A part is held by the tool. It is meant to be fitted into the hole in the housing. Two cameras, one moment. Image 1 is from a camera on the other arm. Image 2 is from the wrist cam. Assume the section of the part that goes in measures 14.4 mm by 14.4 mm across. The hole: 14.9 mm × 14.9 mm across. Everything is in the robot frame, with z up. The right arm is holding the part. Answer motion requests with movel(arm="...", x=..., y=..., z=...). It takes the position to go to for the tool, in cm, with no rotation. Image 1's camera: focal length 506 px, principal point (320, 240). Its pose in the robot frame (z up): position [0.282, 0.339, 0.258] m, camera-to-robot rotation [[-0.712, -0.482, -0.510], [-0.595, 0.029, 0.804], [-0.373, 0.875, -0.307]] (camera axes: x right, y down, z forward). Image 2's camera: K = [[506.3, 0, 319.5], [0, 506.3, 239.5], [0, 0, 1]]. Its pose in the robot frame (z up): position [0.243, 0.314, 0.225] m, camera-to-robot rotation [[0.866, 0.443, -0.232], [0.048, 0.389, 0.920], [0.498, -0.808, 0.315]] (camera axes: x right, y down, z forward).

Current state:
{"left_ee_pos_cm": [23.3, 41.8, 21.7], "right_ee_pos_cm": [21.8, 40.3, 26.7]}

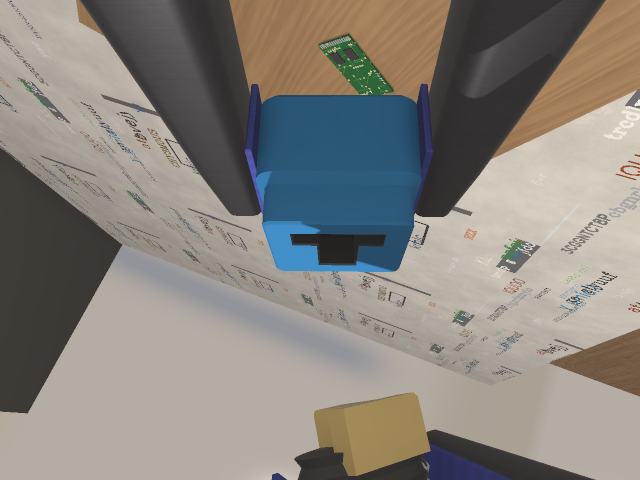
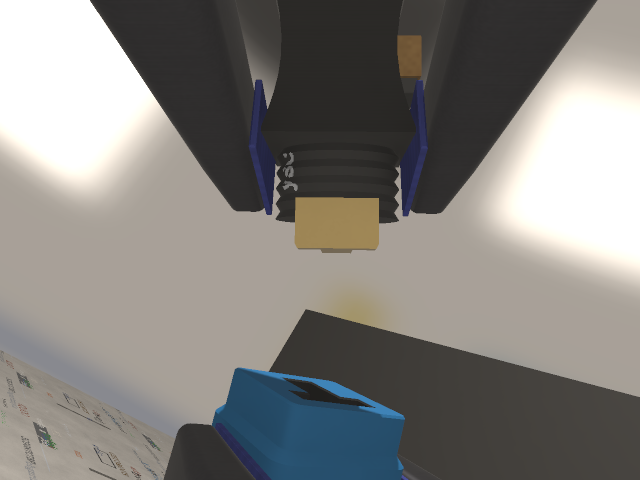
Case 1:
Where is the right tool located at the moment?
[21.8, 40.3, 26.7]

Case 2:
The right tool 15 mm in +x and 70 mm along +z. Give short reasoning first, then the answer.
Now at [21.8, 40.3, 26.7]
Move by [1.5, 0.0, 7.0]
x: 21.8 + 1.5 = 23.3
y: 40.3 + 0.0 = 40.3
z: 26.7 + 7.0 = 33.7
Answer: movel(arm="right", x=23.3, y=40.3, z=33.7)
